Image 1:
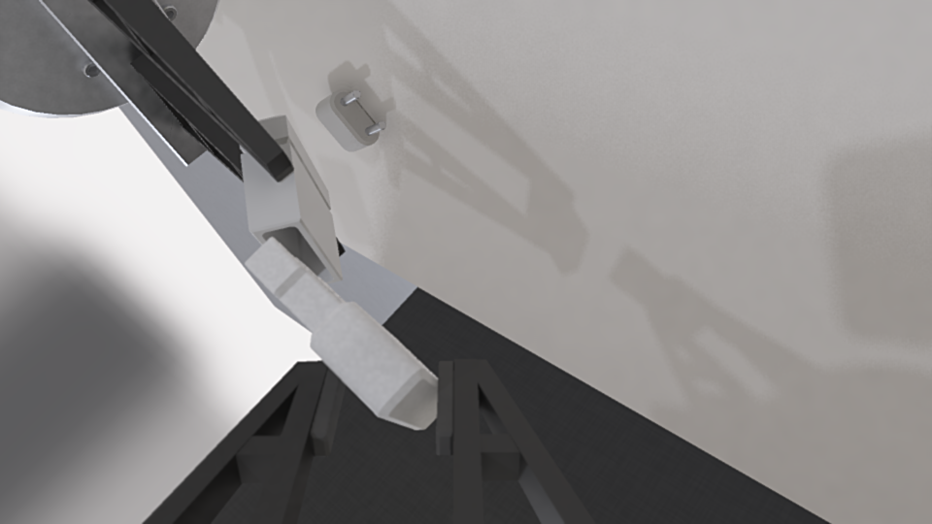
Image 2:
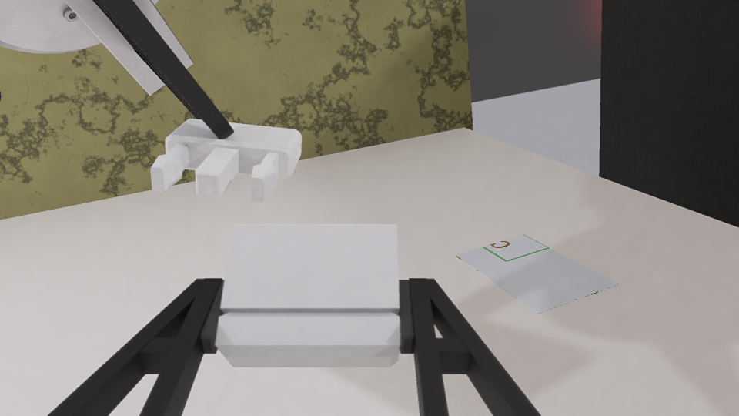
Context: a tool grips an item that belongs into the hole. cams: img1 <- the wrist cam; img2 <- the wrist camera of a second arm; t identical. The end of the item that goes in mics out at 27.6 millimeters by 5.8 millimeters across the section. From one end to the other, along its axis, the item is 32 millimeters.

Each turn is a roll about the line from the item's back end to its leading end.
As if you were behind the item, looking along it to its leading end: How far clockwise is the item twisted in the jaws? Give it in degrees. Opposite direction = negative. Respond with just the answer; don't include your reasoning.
-10
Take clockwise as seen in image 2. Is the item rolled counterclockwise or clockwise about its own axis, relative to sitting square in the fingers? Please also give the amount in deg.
clockwise, 10 degrees
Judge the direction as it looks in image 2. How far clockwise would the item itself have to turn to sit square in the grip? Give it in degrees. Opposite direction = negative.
-10
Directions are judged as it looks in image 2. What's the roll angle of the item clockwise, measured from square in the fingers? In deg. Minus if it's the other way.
+10
